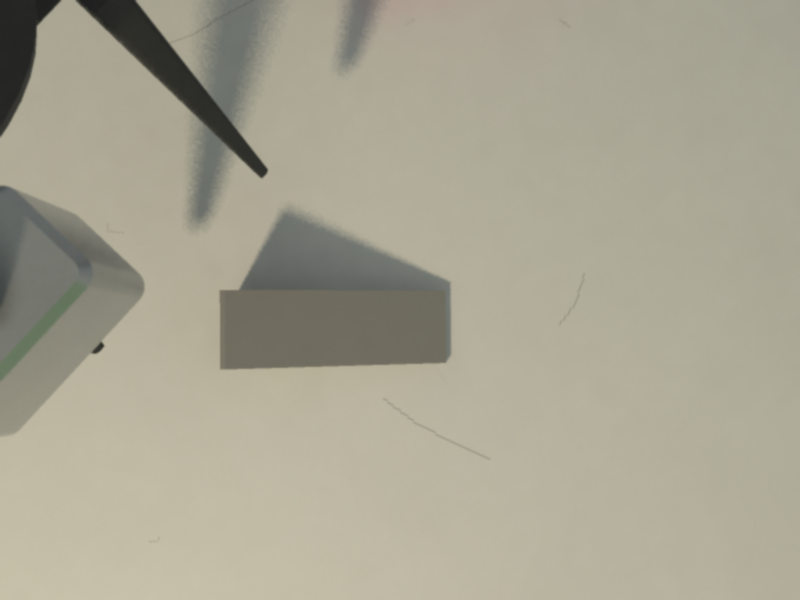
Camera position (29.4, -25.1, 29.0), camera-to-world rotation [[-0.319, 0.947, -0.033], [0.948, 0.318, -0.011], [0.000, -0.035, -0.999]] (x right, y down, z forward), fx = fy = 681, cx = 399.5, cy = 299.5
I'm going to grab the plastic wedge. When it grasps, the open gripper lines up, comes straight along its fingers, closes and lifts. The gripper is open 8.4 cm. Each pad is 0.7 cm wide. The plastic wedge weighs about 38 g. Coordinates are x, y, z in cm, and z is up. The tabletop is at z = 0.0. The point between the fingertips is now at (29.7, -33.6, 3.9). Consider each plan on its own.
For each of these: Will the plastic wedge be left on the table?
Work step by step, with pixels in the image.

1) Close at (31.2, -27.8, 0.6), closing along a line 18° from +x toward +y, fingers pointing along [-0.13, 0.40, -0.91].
Open fingertips: (321, 446) and (323, 244)
Their height above the table: 0.6 cm
Way in: clear.
The fingers overlap it by 1.8 cm from their tips.
Width at the pads: 3.0 cm
Once gripped, the pads press on it head-on.
Weight: about 38 g
Center of mass: (310, 328)
The pads can hold that.
Answer: No.

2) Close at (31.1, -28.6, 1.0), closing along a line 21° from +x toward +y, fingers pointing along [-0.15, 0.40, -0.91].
Open fingertips: (301, 233) and (307, 438)
Their height above the table: 1.0 cm
Way in: clear.
The fingers overlap it by 1.5 cm from their tips.
Width at the pads: 3.0 cm
Once gripped, the pads press on it head-on.
Weight: about 38 g
Center of mass: (310, 328)
The pads can hold that.
Answer: No.

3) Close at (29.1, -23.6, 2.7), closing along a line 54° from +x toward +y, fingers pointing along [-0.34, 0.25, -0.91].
Open fingertips: (376, 240) and (501, 418)
Their height above the table: 2.7 cm
Way in: clear.
Between the pads: nothing. They close 2.2 cm short of it.
Answer: Yes.
